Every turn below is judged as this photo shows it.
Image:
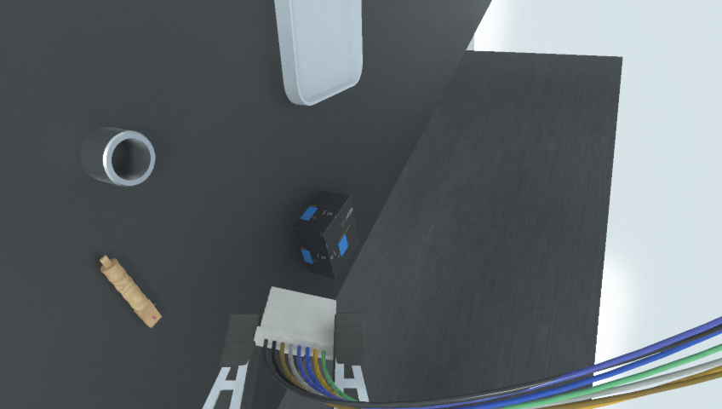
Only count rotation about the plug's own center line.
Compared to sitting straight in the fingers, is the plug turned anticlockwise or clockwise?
clockwise
